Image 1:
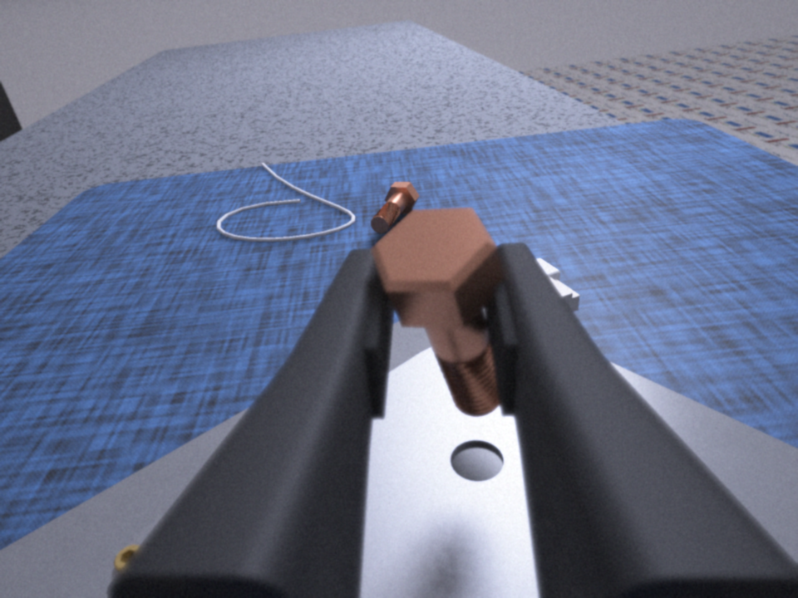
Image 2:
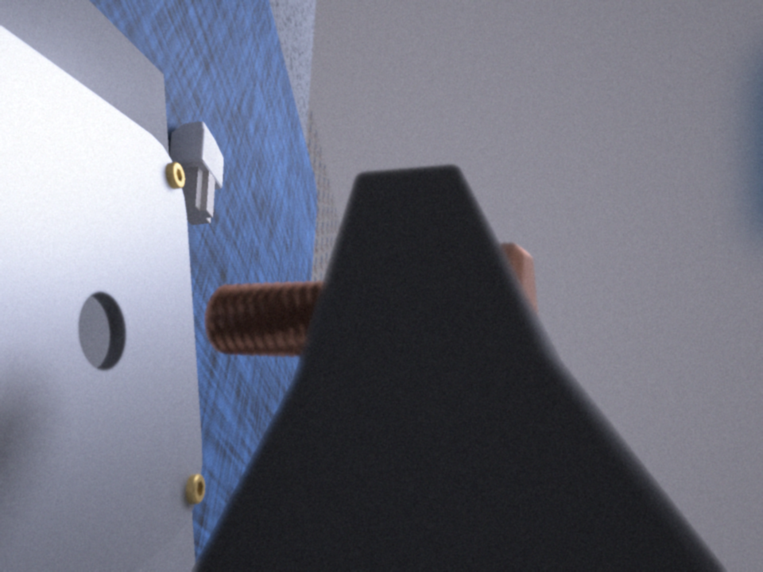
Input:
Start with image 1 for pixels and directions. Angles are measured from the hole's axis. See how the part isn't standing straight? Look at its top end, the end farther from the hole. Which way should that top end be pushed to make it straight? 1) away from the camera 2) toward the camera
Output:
1

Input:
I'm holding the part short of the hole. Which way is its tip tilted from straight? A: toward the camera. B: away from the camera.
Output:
B

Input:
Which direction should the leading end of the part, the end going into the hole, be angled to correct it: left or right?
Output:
left

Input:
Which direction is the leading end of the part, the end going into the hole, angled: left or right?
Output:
right

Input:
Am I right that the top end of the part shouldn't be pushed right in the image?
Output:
No
